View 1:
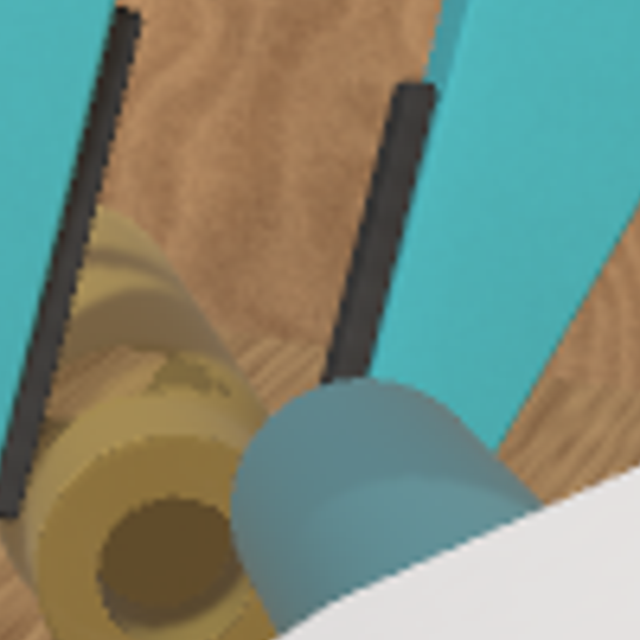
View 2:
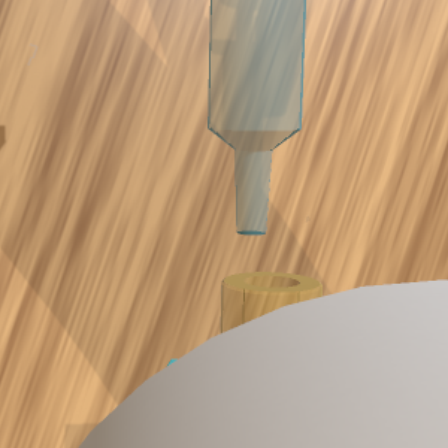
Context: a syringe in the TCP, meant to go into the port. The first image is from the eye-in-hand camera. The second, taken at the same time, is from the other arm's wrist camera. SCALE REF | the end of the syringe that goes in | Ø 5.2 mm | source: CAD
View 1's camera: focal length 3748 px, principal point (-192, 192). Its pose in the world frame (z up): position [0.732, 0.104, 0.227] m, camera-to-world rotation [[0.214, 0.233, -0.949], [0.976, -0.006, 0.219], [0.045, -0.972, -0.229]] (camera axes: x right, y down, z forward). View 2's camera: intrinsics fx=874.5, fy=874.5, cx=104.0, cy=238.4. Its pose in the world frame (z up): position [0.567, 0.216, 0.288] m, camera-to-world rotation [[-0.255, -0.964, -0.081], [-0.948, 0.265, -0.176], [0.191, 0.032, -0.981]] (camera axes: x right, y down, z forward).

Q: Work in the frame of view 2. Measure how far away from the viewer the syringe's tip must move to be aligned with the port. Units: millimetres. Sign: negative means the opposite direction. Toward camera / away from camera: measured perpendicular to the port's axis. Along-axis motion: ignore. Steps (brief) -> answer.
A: View 2: tip at (251, 233), port at (271, 281)
View 1: tip at (326, 458), port at (174, 573)
Let g be the gap along the axis, d the offset away from view 2's camera, and s the offset to the right in view 2
s ≈ -3.3 mm
In view 2 it looks 6.8 mm out along the axis: 0.98 g + 0.21 d = 6.8
In view 1 it looks 9.8 mm across the axis (right is positive): -0.72 d - 0.69 s = 9.8
Solving: g = 9.2 mm, d = -10.4 mm
So: 10.4
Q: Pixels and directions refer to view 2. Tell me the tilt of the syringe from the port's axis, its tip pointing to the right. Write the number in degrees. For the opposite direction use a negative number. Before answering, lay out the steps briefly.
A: Tip at (251, 233)
30 mm back along its center line: (257, 18)
If it were straight, that would be at (257, 18)
The difference has a component of 0.0 px to the right
At about 7.34 px/mm, that's 0.0 / 7.34 = 0.0 mm
Its back end leans asin(0.0 / 30) = 0° that way
So: 0
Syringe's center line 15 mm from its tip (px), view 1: (363, 510)
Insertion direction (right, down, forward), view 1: [0.02, -0.10, 0.99]
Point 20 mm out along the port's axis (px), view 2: (275, 153)
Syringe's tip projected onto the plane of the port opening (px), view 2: (249, 295)
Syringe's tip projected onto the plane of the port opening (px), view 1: (306, 430)
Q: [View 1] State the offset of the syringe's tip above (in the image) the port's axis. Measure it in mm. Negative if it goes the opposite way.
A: 8.1
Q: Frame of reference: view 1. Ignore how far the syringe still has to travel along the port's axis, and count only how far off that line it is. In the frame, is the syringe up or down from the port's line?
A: It's up from the line in the frame.
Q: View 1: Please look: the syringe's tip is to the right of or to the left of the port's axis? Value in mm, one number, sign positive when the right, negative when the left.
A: 7.2
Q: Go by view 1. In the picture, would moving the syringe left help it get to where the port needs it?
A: Yes
